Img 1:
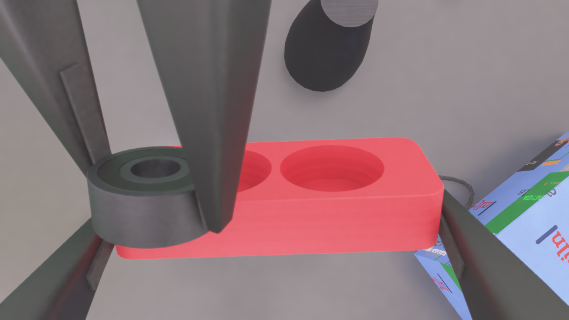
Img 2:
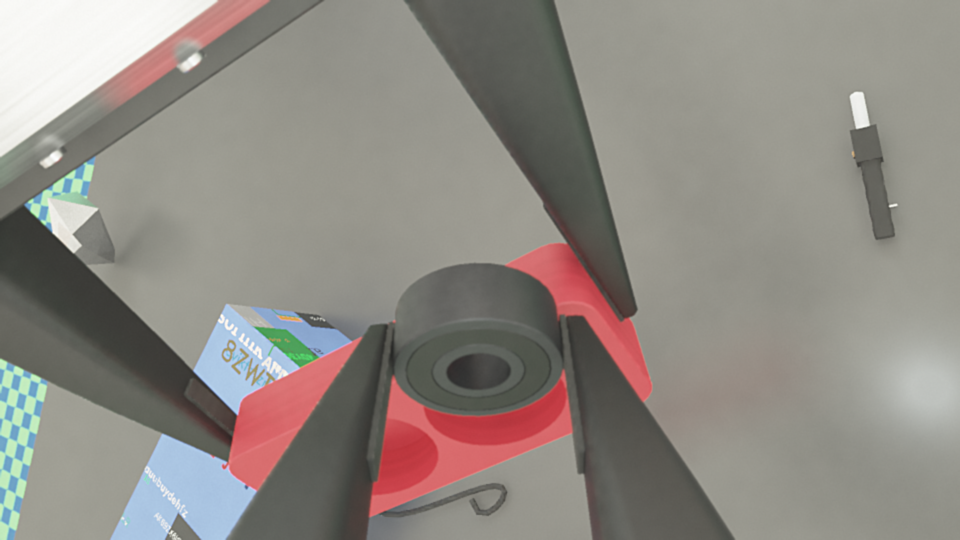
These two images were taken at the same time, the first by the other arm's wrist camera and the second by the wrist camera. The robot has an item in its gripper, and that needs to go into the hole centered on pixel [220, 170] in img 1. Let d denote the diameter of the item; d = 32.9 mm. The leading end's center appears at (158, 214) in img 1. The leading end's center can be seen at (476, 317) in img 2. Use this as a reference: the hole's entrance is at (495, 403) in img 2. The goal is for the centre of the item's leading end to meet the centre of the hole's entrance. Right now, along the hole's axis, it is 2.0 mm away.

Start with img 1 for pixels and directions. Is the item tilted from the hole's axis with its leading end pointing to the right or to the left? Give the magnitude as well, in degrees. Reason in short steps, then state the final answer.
Leading end at (158, 214)
10 mm back along its center line: (156, 180)
If it were straight, that would be at (152, 181)
The difference has a component of 4.1 px to the right
At about 4.03 px/mm, that's 4.1 / 4.03 = 1.0 mm
Its back end leans asin(1.0 / 10) = 6° that way, so its leading end points to the left
=> 6° left

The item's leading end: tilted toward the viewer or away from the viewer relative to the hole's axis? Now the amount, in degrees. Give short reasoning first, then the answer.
Leading end at (158, 214)
10 mm back along its center line: (156, 180)
If it were straight, that would be at (152, 181)
The difference has a component of 0.7 px away from the viewer
At about 1.76 px/mm, that's 0.7 / 1.76 = 0.4 mm
Its back end leans asin(0.4 / 10) = 2° that way, so its leading end points toward the viewer
=> 2° toward

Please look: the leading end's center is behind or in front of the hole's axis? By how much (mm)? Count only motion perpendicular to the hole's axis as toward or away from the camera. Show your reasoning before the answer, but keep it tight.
Img 1: leading end at (158, 214), hole at (220, 170)
Img 2: leading end at (476, 317), hole at (495, 403)
Let g be the gap along the axis, d the offset away from img 1's camera, and s the offset to the right in img 1
s ≈ -19.3 mm
In img 1 it looks -9.9 mm out along the axis: 0.9 g + 0.44 d + 0.03 s = -9.9
In img 2 it looks -1.9 mm across the axis (right is positive): 0.66 d - 0.75 s = -1.9
Solving: g = 1.8 mm, d = -24.8 mm
=> 24.8 mm in front

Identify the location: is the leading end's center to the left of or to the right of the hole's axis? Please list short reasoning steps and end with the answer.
Leading end at (158, 214), hole at (220, 170)
Gap along the axis ≈ 2.0 mm
Pushed straight in, it lands at (160, 220)
Its miss has a component of 66.5 px to the left
Scale that way ≈ 3.45 px/mm
Offset = 66.5 / 3.45 = 19.3 mm
=> left

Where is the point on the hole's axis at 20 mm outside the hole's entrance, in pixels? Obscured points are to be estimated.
(213, 111)

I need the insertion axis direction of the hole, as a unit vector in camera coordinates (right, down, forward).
[0.04, 0.90, 0.43]

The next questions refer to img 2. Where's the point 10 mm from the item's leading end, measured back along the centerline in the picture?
(478, 357)

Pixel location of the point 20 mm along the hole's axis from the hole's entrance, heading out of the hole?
(504, 478)

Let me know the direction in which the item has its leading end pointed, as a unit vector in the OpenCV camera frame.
[-0.03, -0.75, 0.66]

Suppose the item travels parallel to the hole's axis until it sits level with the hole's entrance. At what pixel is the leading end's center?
(475, 310)

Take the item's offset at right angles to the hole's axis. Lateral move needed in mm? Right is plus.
2.1 mm

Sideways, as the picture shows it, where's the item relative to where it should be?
Too far left
